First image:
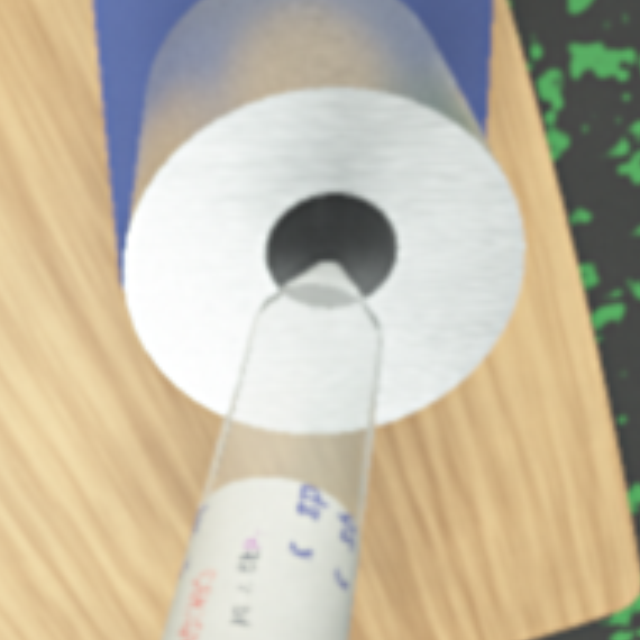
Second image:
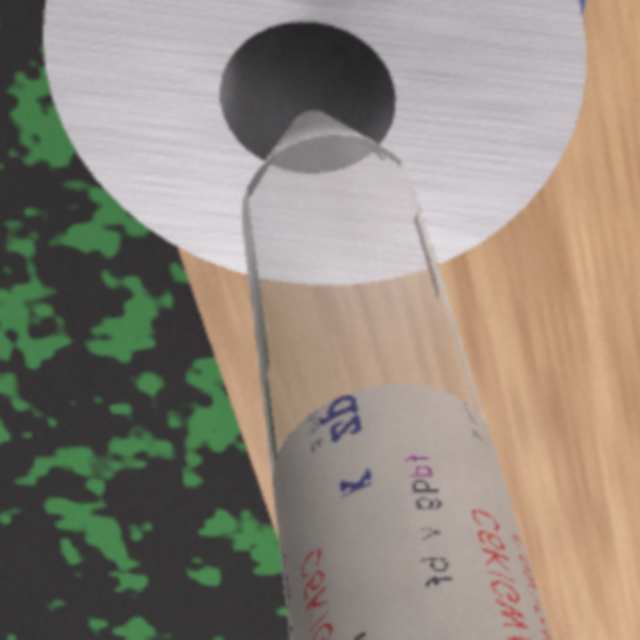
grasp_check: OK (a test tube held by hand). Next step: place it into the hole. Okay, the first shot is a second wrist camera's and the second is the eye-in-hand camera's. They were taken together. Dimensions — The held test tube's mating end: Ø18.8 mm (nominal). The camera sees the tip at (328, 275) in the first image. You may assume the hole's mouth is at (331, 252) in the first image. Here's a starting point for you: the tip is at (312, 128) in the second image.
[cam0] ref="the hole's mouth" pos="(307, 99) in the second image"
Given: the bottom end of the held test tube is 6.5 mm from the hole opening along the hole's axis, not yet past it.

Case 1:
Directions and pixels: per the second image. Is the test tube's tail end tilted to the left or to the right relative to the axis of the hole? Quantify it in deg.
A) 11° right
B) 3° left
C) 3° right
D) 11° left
A
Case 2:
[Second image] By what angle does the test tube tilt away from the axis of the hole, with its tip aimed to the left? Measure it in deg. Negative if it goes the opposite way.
+11
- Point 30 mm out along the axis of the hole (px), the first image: (352, 364)
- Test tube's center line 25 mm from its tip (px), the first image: (309, 375)
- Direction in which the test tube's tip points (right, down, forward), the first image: [0.19, -0.52, 0.83]
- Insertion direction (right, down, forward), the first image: [0.00, -0.50, 0.87]
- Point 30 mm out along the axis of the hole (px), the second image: (282, 247)
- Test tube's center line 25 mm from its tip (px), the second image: (339, 255)
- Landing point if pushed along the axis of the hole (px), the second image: (317, 99)
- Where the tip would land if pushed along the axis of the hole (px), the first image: (324, 253)
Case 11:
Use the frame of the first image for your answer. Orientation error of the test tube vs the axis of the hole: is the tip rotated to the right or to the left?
Right
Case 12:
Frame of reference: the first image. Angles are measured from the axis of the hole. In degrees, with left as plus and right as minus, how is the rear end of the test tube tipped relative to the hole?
+11°
